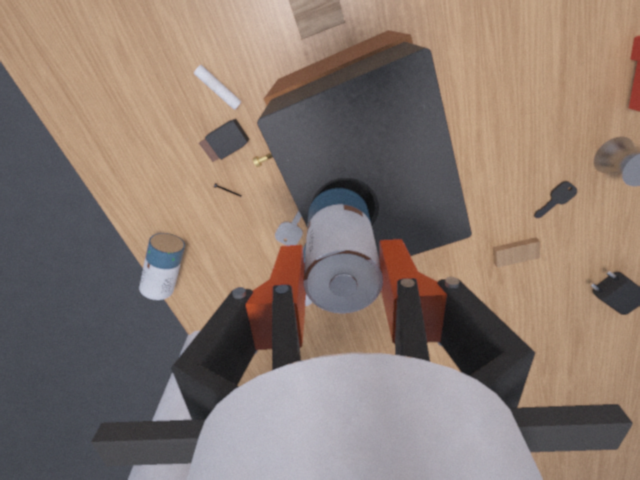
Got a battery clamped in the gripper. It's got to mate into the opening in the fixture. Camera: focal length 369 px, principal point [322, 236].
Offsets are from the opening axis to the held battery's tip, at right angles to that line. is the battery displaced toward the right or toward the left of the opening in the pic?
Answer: toward the left

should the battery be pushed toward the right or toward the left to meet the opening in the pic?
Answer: toward the right

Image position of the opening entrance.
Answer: [344, 209]

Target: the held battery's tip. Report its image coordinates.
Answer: [338, 215]

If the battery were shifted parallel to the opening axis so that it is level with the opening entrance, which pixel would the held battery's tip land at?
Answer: [337, 212]

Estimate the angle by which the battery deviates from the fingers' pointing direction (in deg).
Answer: 0°

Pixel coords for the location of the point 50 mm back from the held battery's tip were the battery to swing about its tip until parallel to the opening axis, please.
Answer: [342, 268]

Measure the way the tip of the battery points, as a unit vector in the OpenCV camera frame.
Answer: [0.00, -0.51, 0.86]

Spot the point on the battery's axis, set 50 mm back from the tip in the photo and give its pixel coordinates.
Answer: [342, 268]

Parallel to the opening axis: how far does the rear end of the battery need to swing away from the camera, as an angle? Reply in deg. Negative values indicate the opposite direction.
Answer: 0

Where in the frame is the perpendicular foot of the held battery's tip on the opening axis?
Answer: [345, 213]
